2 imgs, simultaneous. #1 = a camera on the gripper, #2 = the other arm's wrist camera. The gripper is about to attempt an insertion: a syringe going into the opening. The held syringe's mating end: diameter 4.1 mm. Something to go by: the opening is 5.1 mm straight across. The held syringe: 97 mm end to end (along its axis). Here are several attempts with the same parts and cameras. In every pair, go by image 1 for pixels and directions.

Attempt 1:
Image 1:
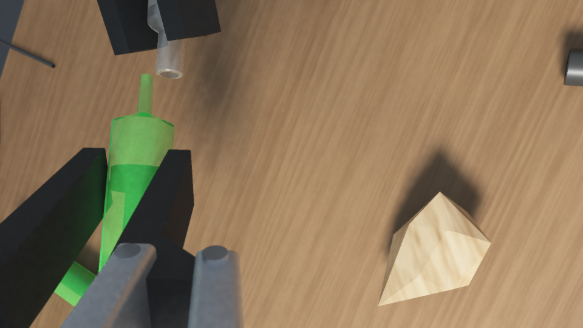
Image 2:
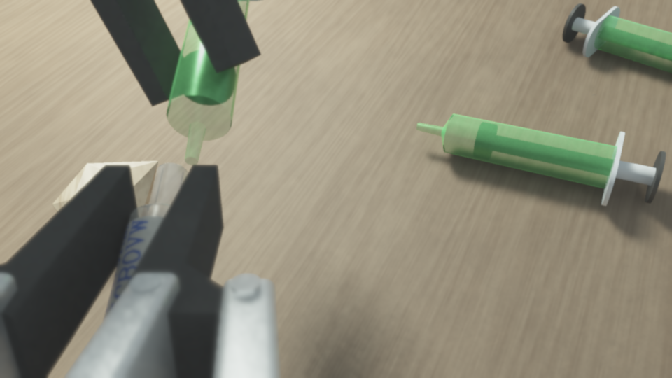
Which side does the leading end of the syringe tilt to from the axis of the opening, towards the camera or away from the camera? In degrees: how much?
0°
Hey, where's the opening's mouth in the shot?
x=169, y=75
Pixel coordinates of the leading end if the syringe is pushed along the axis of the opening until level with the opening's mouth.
x=147, y=74

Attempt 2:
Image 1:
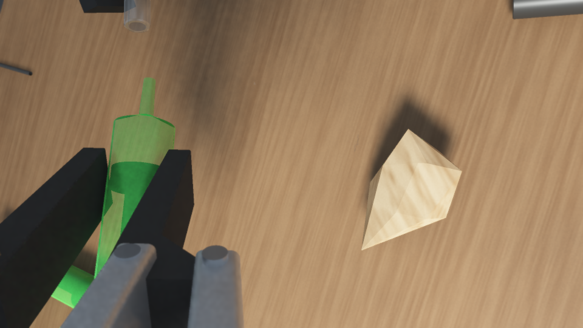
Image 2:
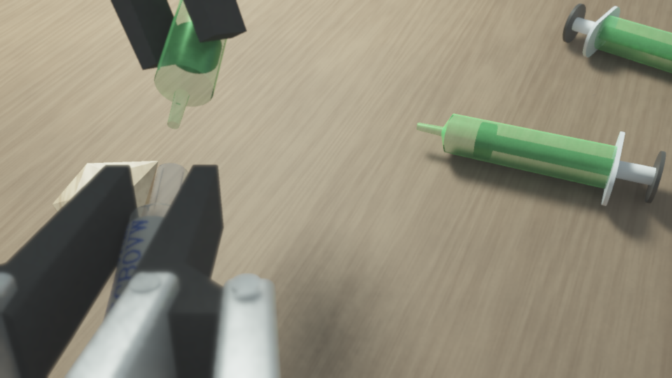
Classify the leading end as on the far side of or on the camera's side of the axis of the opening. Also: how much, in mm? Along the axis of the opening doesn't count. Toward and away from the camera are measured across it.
1.1 mm to the camera's side
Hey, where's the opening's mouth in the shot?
x=137, y=26
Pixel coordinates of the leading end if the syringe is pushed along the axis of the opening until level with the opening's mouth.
x=149, y=25

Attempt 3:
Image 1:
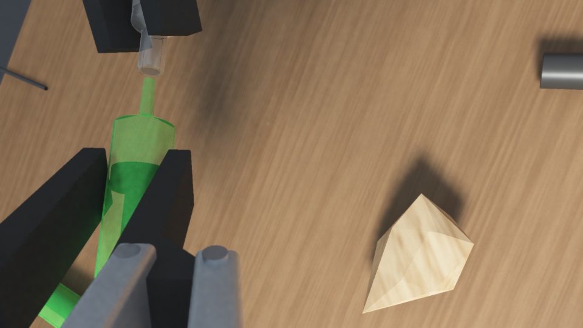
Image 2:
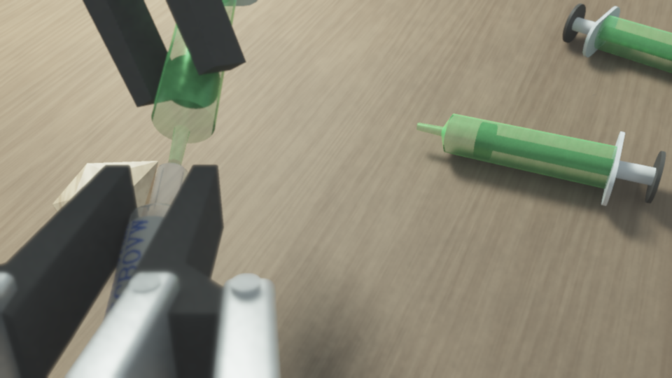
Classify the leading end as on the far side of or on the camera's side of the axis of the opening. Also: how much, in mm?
0.0 mm
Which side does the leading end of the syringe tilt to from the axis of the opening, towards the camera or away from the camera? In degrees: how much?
0°
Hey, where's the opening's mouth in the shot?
x=150, y=71
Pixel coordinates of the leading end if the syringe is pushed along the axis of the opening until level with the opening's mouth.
x=150, y=71
